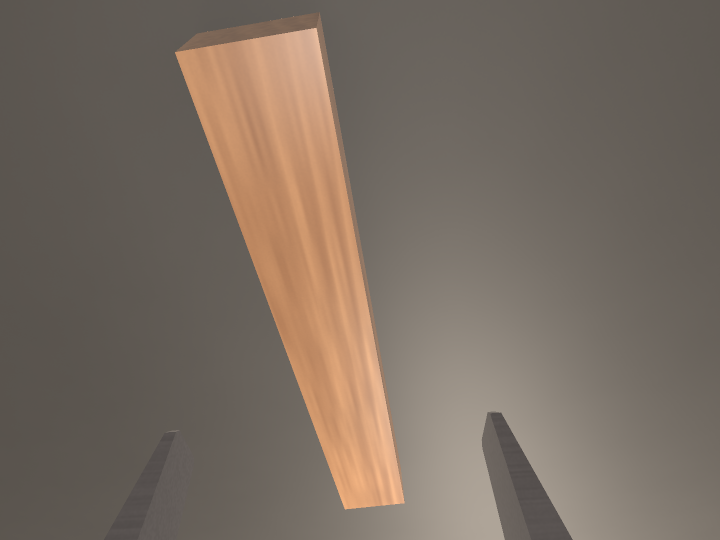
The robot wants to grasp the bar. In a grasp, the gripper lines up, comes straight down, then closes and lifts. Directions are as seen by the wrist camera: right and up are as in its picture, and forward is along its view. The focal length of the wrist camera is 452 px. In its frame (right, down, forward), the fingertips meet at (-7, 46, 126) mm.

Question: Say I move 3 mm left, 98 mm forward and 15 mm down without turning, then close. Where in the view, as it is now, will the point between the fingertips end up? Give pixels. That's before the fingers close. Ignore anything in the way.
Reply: (340, 392)

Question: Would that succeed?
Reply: Yes

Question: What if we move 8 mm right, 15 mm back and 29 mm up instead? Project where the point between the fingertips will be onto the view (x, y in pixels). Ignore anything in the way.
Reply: (364, 338)

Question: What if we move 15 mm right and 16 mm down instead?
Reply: (389, 491)

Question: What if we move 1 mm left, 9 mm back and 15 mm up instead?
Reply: (330, 389)

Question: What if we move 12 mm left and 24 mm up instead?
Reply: (290, 347)
